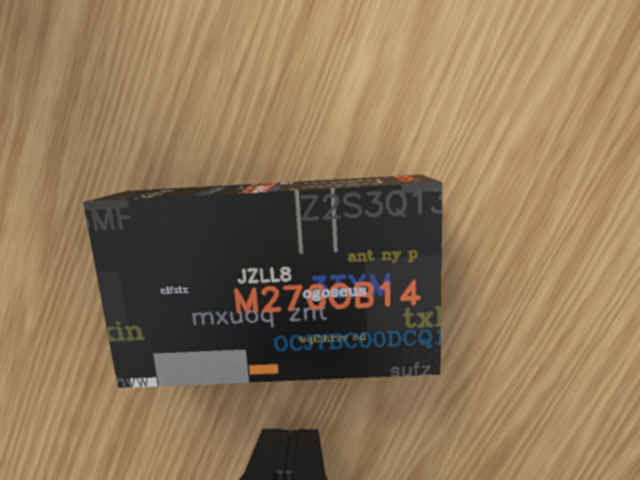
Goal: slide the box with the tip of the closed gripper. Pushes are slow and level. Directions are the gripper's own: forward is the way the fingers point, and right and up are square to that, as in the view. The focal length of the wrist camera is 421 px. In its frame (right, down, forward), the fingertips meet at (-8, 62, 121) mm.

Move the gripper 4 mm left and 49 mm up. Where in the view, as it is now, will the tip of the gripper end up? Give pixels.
(273, 294)

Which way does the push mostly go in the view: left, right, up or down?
up

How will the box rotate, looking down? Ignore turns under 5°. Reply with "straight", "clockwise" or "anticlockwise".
straight

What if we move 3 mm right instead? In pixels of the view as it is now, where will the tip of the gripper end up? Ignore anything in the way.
(299, 453)

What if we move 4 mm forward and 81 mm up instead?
(287, 167)
